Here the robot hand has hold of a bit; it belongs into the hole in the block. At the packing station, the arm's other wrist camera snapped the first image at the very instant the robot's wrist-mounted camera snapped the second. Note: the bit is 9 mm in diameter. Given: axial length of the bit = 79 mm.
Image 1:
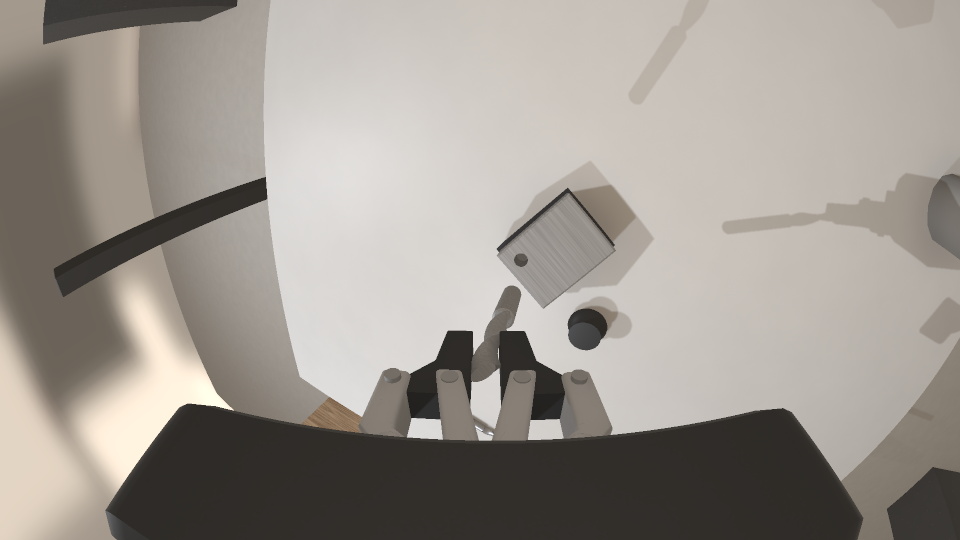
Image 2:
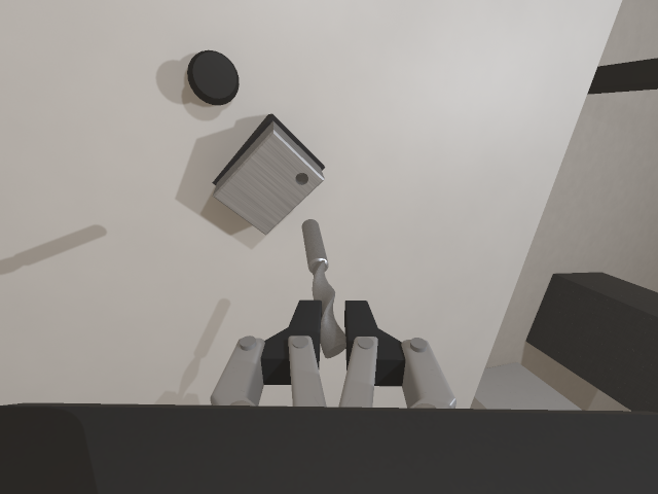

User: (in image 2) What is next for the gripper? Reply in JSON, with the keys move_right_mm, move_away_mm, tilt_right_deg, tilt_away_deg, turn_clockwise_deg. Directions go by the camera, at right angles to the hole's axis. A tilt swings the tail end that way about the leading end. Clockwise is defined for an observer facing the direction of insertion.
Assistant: {"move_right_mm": 1.0, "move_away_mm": 2.5, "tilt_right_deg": 0, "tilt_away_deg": 0, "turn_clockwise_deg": 0}
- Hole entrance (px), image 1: (520, 260)
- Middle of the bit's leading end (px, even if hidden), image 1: (512, 293)
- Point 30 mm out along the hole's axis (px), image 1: (516, 270)
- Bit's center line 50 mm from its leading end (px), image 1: (497, 333)
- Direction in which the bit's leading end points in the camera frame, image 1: [0.19, -0.22, 0.96]
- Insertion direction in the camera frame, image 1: [0.19, -0.23, 0.96]
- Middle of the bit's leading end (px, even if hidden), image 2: (310, 225)
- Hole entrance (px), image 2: (301, 178)
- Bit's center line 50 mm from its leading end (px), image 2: (323, 290)
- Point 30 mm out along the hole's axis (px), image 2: (305, 197)
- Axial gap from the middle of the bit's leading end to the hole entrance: 69.7 mm
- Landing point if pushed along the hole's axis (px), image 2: (299, 175)
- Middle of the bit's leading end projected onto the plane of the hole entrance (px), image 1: (522, 263)
